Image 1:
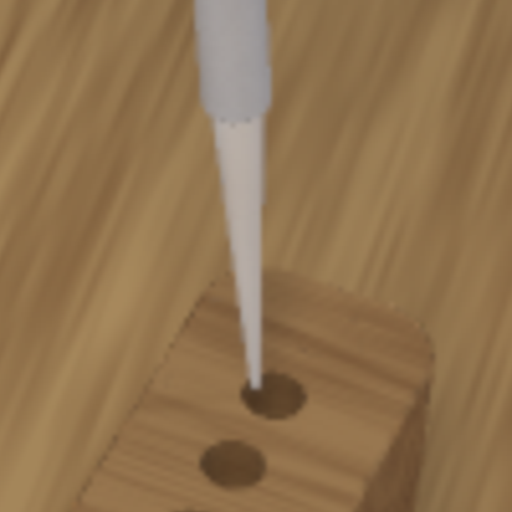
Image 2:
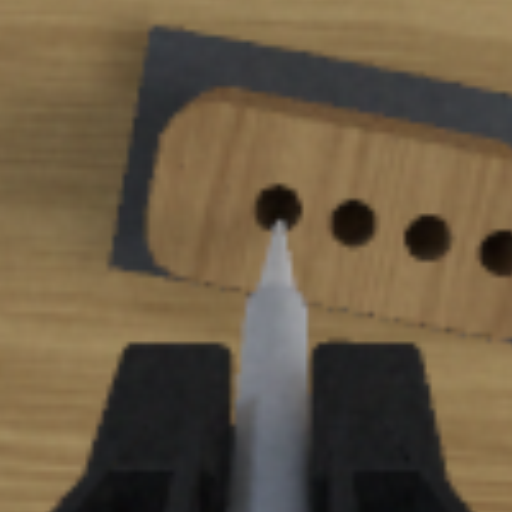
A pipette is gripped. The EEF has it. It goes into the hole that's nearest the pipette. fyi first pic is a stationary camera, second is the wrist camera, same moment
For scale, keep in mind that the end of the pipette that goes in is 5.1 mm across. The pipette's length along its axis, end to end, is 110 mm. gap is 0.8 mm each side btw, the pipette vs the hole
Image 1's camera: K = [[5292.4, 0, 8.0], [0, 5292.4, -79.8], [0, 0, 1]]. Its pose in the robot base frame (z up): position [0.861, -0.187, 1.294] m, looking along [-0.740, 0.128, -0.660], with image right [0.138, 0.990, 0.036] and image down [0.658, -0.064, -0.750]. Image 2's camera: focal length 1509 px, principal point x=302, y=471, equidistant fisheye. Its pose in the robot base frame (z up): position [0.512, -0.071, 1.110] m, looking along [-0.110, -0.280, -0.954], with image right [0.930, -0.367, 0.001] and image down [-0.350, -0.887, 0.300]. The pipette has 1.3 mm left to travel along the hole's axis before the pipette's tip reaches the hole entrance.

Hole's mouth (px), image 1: x=273, y=395
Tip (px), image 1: x=255, y=384
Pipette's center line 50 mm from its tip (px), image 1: x=230, y=13
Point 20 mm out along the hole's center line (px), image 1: x=287, y=256
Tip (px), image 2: x=279, y=224
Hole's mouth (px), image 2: x=277, y=209
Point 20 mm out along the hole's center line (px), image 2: x=275, y=229
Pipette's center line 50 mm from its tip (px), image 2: x=274, y=344
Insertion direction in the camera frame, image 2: [0.00, -0.30, 0.95]
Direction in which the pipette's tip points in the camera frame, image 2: [0.00, -0.41, 0.91]
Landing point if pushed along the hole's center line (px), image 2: x=279, y=222
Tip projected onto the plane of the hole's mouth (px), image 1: x=254, y=393
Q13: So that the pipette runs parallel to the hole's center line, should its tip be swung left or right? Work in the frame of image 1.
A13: Left
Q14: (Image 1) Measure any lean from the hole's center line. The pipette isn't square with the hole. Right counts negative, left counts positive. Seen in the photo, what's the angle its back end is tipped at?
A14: 7°
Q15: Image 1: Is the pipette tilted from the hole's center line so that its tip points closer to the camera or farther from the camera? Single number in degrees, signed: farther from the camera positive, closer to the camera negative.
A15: -1
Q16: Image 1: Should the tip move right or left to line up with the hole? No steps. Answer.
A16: Right
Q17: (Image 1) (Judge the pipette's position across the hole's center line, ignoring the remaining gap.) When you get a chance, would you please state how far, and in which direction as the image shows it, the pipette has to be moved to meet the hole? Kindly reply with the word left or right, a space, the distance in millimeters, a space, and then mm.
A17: right 1.9 mm
